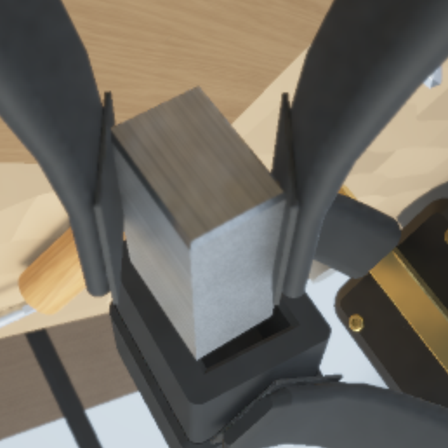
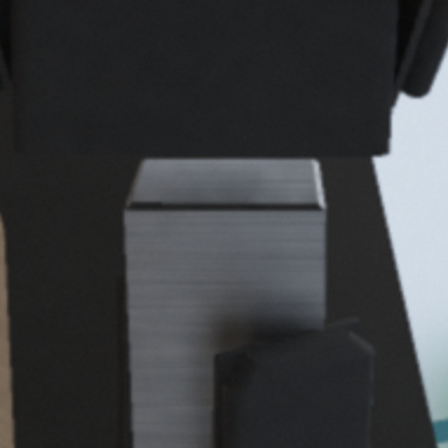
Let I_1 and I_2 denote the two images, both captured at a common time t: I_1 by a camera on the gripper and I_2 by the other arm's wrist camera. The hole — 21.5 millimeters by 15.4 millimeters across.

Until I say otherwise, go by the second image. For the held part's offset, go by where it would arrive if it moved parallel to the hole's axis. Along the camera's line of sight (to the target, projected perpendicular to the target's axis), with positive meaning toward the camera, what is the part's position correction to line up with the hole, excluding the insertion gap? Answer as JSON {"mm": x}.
{"mm": 4.4}
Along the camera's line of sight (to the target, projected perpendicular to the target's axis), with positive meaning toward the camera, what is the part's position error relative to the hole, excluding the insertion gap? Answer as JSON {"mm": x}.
{"mm": -4.4}
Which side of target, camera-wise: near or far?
Far.
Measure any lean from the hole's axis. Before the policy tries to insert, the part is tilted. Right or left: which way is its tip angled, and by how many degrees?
Left, 2 degrees
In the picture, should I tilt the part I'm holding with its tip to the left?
No
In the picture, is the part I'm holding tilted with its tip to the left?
Yes
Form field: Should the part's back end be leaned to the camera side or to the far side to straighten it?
The back end should be leaned 3° to the camera side.
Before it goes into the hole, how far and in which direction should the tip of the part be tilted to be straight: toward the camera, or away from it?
3° away from the camera
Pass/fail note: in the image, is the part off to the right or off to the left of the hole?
Off to the right
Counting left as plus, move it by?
2.4 mm
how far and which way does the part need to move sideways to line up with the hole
2.4 mm left
